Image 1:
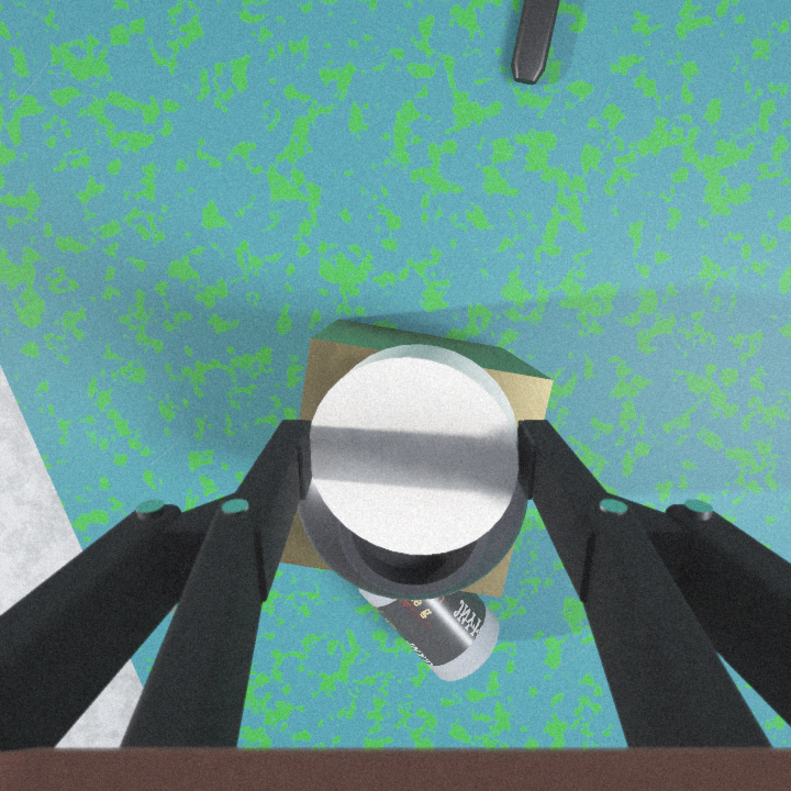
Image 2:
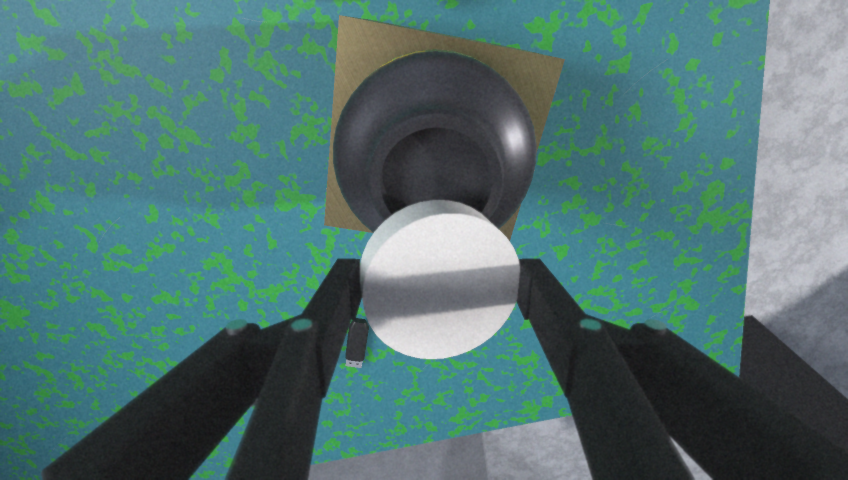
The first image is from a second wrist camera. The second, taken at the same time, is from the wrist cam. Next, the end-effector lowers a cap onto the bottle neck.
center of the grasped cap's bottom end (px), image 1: (419, 438)
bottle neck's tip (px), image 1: (415, 527)
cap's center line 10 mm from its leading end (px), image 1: (413, 452)
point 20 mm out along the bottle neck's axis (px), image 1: (417, 560)
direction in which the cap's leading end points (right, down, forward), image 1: [0.20, -0.29, 0.93]
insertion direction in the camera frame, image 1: [0.00, -0.21, 0.98]
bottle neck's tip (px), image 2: (436, 184)
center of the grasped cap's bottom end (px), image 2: (433, 270)
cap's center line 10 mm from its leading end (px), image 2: (440, 283)
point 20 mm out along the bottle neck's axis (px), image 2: (437, 206)
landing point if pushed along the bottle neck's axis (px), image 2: (433, 260)
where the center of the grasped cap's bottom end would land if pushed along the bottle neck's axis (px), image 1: (418, 431)
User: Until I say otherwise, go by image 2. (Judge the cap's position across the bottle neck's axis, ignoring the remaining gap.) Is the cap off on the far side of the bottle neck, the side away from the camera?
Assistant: Yes
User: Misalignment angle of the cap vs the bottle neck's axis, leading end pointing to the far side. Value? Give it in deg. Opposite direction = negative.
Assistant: 4.7
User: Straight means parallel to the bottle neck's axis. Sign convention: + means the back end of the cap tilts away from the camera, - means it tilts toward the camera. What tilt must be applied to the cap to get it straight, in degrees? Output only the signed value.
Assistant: +4.7
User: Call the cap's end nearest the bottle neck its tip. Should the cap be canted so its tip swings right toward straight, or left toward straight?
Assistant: Right
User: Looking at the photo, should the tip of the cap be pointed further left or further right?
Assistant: It should be pointed further right.
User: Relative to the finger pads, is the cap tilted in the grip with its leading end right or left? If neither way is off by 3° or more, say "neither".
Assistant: left
